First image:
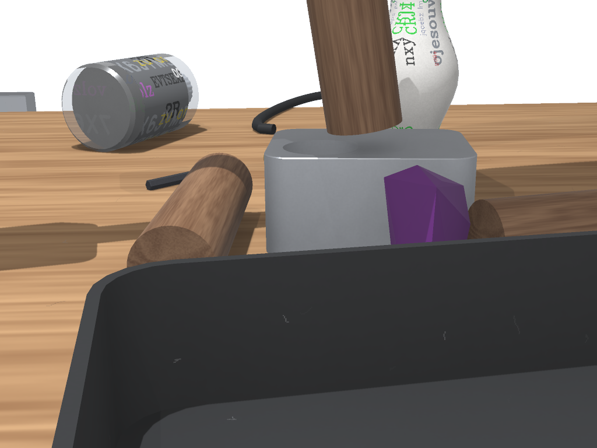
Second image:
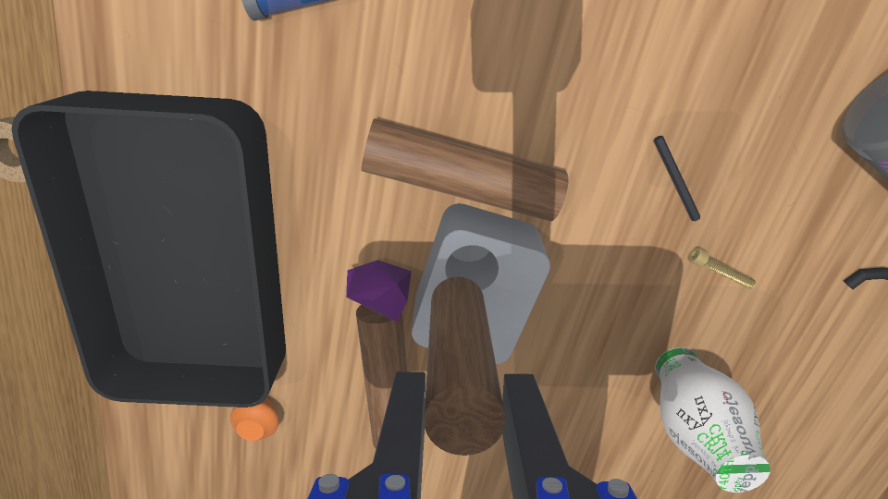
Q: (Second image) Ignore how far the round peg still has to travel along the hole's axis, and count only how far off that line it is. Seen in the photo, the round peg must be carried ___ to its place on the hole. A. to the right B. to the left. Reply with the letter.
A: A
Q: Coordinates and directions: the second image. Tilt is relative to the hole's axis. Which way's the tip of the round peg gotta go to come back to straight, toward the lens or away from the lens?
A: Toward
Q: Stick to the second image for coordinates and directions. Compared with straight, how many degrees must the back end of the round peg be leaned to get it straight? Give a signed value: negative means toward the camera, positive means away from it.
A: +9.1°
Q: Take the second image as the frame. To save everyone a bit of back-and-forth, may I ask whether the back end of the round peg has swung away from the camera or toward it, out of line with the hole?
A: Toward
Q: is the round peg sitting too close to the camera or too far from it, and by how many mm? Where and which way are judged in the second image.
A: too far from the camera, 13 mm
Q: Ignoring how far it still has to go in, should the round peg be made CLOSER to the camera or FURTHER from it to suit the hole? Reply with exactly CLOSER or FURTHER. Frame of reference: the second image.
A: CLOSER
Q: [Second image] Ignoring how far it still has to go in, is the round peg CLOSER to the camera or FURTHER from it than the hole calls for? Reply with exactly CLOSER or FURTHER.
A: FURTHER
